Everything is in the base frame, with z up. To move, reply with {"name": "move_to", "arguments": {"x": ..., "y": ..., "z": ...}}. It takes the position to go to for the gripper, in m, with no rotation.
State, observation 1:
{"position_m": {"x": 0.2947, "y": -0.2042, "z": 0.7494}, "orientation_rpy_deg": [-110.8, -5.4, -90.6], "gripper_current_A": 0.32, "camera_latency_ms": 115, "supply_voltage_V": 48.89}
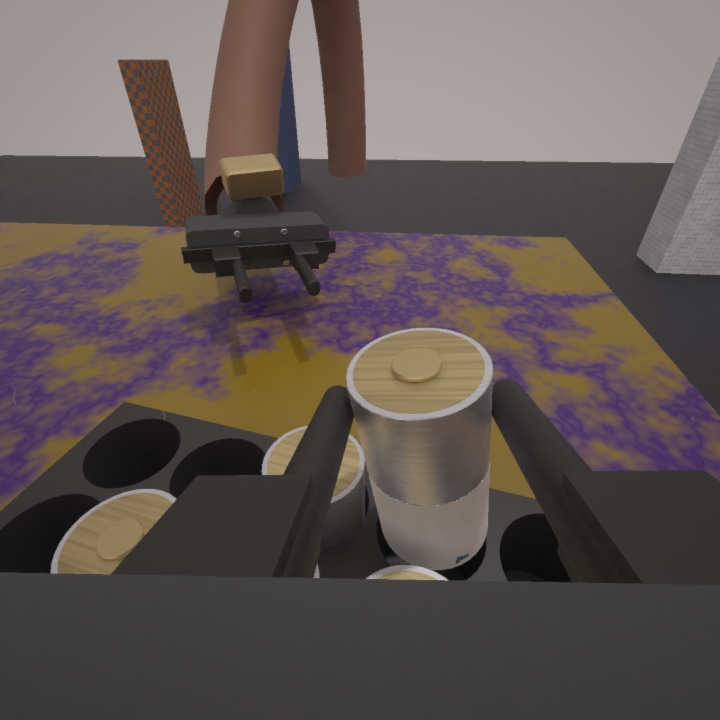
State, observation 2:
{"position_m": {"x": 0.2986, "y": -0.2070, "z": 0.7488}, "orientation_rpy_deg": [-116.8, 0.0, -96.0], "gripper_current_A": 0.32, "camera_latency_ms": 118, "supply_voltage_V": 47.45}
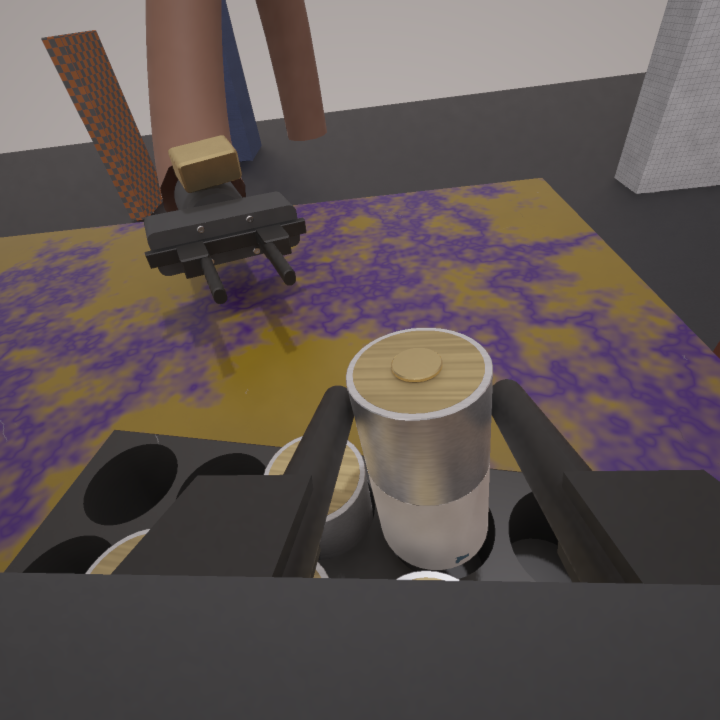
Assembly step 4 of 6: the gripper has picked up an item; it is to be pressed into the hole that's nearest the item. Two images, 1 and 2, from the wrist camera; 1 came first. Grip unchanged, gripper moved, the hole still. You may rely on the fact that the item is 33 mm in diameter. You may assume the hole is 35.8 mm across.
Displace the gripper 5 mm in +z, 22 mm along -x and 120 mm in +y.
{"name": "move_to", "arguments": {"x": 0.2766, "y": -0.0870, "z": 0.7538}}

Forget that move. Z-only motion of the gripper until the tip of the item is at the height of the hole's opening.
{"name": "move_to", "arguments": {"x": 0.2986, "y": -0.2070, "z": 0.7410}}
